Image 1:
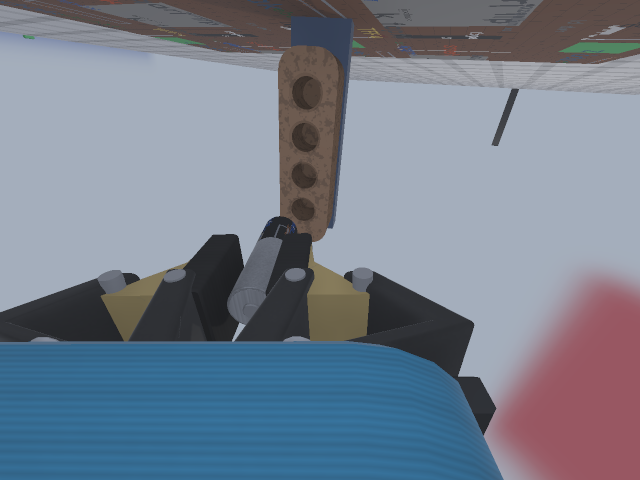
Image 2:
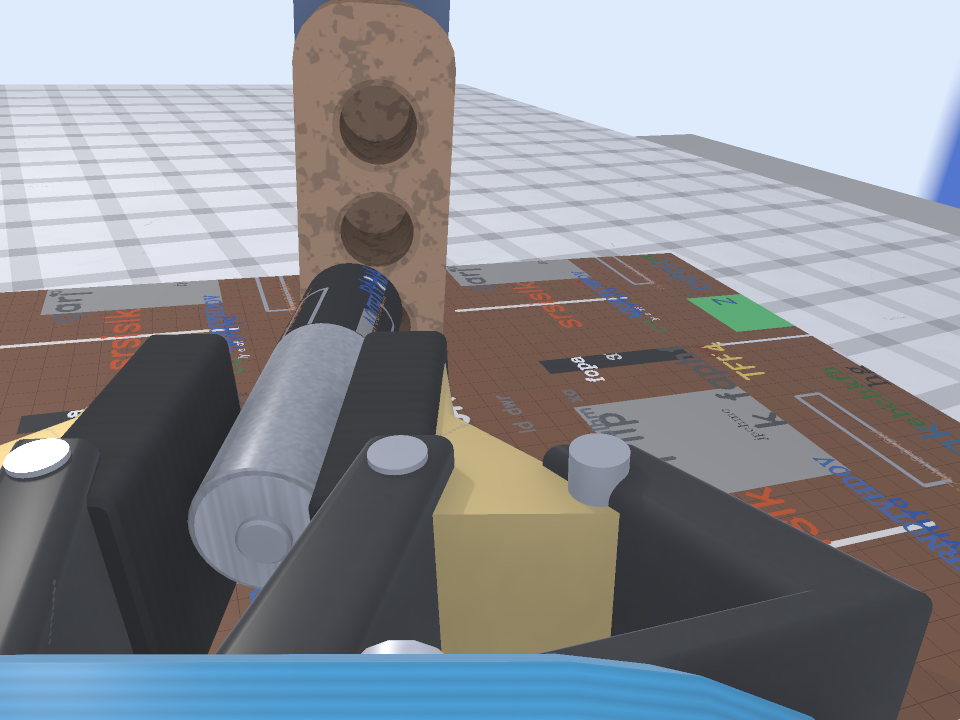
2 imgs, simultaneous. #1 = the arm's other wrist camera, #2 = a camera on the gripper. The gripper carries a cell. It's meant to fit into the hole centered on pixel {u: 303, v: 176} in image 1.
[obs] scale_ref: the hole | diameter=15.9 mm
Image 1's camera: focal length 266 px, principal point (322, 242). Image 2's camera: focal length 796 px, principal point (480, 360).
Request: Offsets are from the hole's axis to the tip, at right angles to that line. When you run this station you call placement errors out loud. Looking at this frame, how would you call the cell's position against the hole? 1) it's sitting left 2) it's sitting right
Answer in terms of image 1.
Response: 2
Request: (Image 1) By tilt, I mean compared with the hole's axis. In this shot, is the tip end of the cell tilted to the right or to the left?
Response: It's tilted to the left.
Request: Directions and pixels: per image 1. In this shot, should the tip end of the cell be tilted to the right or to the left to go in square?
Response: It should be tilted to the right.
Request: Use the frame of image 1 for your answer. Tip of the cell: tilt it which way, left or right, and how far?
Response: 9° to the right
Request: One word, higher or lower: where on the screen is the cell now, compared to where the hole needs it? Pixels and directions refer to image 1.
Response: lower
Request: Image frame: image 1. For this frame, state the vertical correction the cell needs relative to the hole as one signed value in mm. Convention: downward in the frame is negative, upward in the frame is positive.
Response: +7.8 mm
